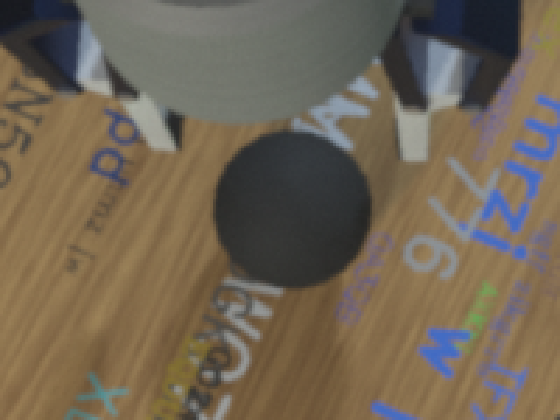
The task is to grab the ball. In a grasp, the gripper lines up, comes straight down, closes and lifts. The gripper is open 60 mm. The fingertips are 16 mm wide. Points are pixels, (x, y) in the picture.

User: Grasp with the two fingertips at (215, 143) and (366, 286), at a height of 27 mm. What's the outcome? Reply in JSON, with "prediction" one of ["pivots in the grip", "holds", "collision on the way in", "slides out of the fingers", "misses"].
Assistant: {"prediction": "holds"}
